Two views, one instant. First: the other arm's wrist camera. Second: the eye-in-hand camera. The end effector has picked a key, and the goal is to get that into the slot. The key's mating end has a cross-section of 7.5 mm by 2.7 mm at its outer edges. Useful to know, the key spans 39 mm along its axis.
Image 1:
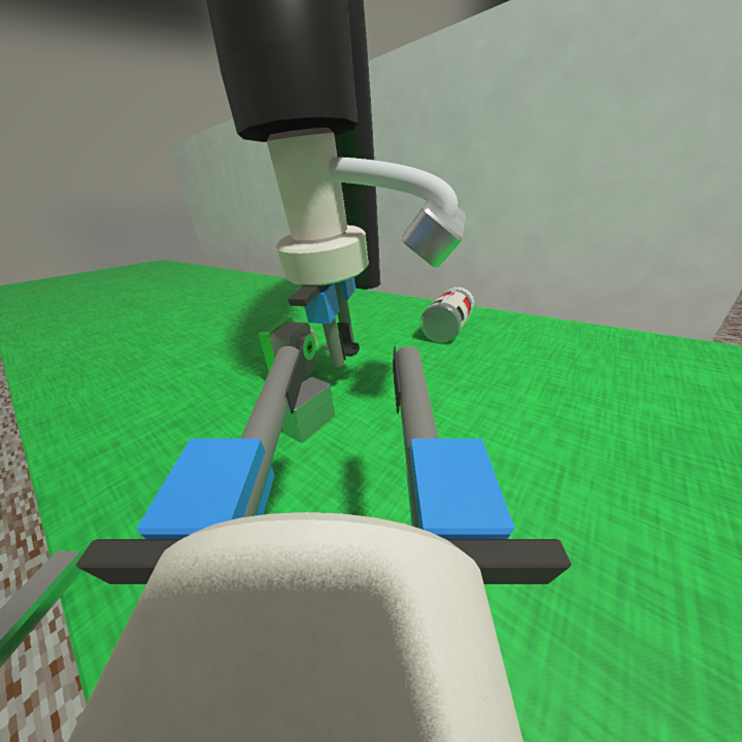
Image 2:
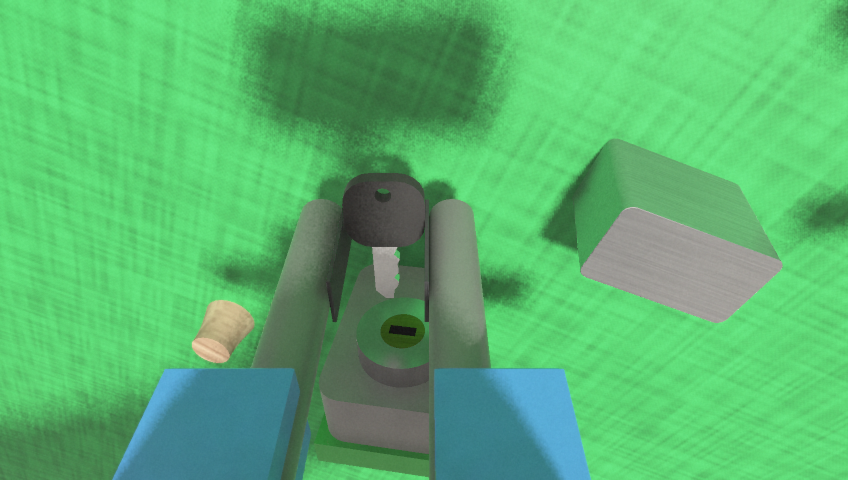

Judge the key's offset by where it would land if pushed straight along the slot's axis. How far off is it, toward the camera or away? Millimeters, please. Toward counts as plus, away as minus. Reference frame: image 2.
-0.9 mm
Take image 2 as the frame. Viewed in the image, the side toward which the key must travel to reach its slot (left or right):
Right
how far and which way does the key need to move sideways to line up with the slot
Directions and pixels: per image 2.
3.1 mm right
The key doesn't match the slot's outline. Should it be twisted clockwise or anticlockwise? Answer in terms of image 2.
clockwise
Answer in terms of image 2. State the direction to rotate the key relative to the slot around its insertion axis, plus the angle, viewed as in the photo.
clockwise, 8.8°
